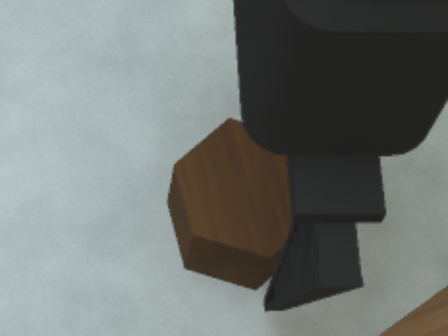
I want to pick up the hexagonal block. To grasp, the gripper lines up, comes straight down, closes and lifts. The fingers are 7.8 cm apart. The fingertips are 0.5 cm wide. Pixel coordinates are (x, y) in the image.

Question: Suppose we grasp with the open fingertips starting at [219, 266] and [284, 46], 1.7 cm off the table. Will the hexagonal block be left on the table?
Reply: No
